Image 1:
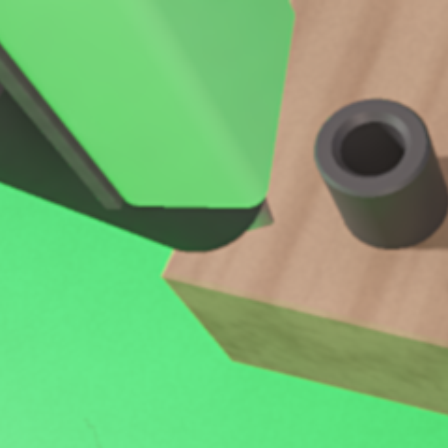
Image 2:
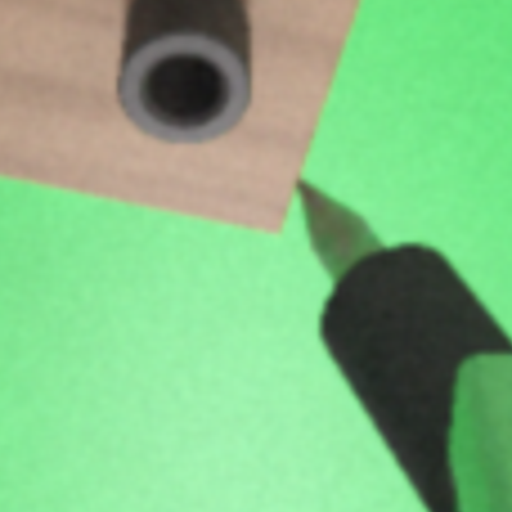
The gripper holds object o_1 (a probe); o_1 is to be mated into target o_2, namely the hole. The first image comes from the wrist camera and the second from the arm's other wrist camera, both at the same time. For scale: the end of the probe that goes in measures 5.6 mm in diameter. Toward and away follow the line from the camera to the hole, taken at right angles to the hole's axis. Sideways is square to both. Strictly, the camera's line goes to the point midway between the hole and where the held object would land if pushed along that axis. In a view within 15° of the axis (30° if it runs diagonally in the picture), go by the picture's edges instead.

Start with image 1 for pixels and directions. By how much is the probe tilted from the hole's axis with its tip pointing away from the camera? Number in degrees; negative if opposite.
18
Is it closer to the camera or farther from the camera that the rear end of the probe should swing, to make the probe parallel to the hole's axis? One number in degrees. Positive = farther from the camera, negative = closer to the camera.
18
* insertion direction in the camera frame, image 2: [0.00, -0.42, 0.91]
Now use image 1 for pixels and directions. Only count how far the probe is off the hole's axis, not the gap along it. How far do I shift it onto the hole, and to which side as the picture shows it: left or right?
12.9 mm to the right
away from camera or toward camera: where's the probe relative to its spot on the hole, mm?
toward camera, 5.3 mm
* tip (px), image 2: (300, 181)
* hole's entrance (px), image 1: (371, 144)
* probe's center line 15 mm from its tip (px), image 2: (372, 284)
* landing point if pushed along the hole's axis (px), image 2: (299, 169)
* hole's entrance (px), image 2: (184, 90)
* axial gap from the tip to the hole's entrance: 1.9 mm
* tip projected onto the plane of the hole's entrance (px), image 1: (276, 231)
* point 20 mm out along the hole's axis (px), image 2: (178, 227)
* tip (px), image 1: (270, 221)
